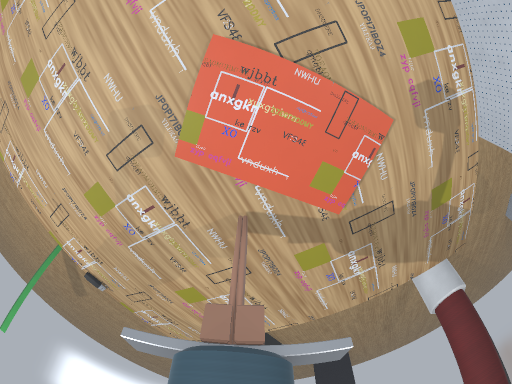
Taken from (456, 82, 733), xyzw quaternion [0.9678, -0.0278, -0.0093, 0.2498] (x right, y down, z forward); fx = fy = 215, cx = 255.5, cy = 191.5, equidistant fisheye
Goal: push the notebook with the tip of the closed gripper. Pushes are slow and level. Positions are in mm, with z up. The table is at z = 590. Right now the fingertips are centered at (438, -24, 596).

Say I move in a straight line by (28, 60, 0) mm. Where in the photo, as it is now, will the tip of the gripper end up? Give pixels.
(276, 152)

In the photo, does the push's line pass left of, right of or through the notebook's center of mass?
Through it

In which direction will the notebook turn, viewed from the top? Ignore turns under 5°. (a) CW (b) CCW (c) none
c

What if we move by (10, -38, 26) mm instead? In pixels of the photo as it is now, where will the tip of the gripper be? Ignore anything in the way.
(257, 280)
